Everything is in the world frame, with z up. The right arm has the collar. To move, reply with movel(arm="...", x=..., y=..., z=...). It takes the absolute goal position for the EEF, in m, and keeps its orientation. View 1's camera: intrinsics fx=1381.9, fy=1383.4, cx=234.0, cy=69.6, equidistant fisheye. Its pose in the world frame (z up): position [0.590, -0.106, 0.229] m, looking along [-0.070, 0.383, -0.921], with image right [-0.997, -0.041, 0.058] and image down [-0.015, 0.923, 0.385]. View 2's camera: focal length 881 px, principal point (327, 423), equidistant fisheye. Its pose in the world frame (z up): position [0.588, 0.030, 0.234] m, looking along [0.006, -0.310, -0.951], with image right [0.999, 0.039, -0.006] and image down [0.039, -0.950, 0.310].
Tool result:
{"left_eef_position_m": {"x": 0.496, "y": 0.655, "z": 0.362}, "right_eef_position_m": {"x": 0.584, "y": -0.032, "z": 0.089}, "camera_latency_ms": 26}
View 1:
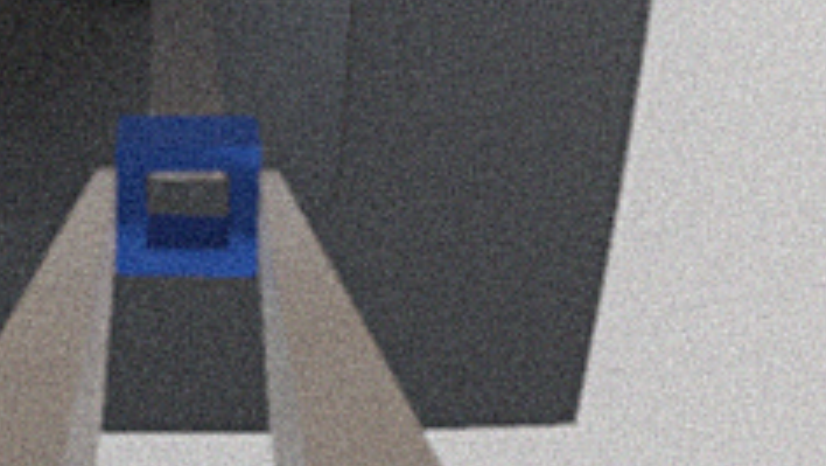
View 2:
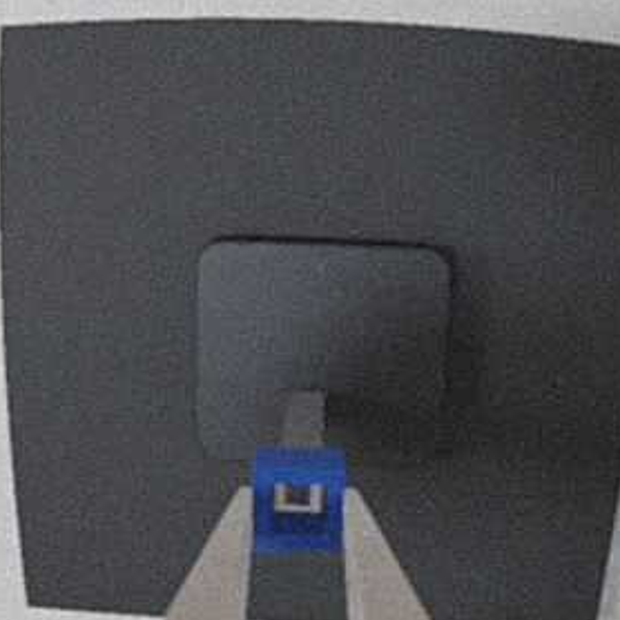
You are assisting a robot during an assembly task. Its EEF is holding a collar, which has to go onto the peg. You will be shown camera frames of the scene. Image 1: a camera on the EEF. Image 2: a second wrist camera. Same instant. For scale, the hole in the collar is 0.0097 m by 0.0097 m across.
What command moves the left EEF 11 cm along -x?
movel(arm="left", x=0.386, y=0.655, z=0.362)
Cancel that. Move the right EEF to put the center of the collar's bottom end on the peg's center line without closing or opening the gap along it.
movel(arm="right", x=0.584, y=-0.034, z=0.089)
